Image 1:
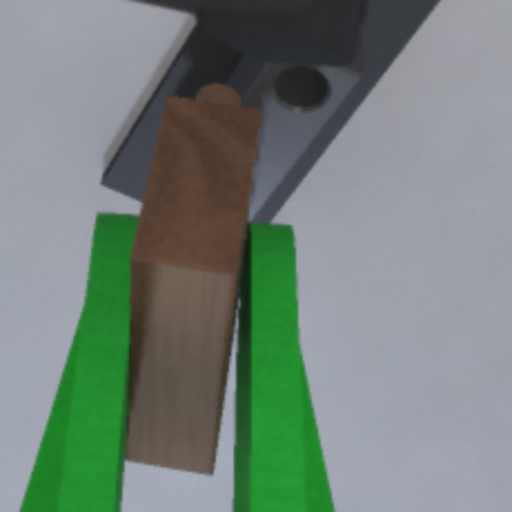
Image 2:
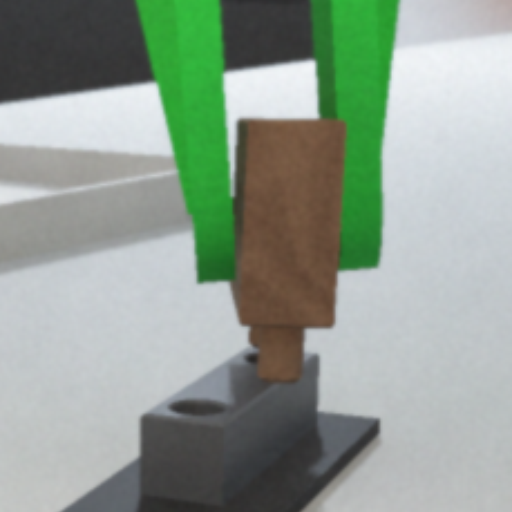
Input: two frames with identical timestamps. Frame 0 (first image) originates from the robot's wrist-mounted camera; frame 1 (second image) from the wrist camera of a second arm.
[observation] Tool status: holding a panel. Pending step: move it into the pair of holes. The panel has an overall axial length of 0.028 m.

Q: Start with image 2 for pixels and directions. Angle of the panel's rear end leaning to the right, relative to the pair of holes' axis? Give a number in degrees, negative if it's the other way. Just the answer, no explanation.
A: 1

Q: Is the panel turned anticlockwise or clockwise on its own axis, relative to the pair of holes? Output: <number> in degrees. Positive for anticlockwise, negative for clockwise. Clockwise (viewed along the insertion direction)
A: 22

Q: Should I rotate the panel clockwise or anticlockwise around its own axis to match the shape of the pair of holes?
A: clockwise

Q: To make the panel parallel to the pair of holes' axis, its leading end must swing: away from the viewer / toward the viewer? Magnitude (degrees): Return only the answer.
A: away, 5°

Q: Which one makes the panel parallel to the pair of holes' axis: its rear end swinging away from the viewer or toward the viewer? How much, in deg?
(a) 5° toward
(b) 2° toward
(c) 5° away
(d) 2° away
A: a

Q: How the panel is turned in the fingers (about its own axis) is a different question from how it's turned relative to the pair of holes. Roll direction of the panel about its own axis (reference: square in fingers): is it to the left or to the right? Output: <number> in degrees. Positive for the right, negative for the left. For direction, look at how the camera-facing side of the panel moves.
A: 0

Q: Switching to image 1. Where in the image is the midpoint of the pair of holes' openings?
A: [251, 157]

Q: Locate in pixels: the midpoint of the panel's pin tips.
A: [212, 169]

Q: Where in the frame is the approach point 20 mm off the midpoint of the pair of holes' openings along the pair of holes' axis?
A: [236, 286]

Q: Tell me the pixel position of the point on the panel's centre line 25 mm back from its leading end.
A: [180, 348]

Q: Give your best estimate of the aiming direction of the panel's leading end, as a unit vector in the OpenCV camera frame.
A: [0.18, -0.66, 0.73]

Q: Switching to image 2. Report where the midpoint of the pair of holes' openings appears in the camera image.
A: [236, 381]

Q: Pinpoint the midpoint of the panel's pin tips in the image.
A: [273, 363]

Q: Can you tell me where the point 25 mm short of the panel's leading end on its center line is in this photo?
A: [284, 149]

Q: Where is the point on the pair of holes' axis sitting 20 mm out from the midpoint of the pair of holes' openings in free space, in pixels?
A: [239, 213]

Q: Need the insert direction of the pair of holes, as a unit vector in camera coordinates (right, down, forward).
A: [0.03, 0.95, 0.30]

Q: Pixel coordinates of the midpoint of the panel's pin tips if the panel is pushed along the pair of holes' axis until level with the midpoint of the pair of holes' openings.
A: [272, 379]

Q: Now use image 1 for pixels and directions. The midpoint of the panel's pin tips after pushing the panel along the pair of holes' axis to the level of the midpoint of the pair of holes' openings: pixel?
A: [214, 157]

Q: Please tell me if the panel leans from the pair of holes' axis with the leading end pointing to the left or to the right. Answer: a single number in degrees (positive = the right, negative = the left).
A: 1
